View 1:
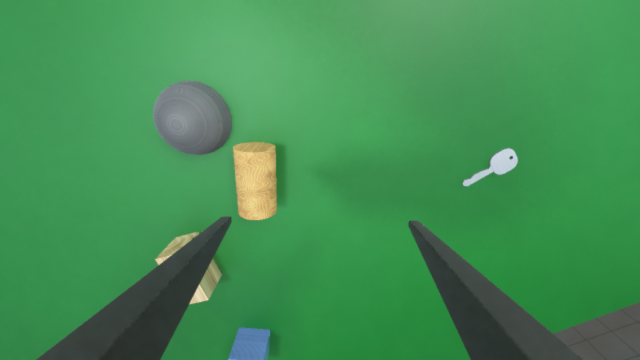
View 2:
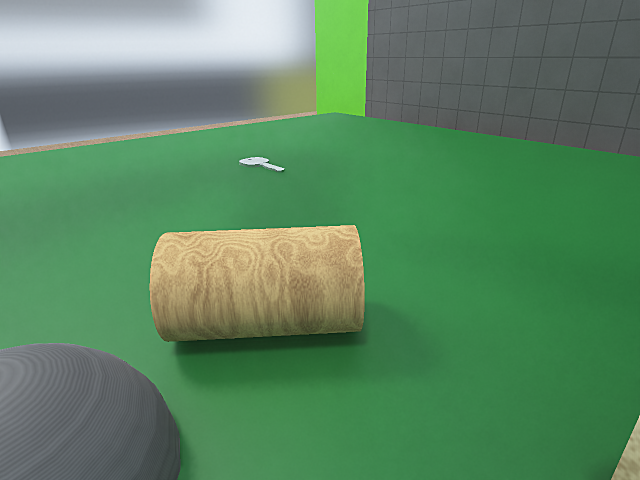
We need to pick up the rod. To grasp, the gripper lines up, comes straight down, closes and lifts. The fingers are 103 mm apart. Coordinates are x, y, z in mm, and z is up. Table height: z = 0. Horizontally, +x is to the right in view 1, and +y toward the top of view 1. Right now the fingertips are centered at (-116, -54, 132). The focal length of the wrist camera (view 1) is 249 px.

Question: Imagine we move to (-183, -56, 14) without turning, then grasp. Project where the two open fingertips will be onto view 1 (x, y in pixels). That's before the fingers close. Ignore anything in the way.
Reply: (206, 162) and (306, 164)

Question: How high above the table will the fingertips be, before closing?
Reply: 14 mm

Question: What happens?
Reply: It's held firmly, and lifts cleanly.

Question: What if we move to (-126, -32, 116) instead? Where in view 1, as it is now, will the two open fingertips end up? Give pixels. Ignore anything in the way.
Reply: (219, 174) and (388, 178)

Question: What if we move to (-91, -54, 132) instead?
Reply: (274, 219) and (451, 223)
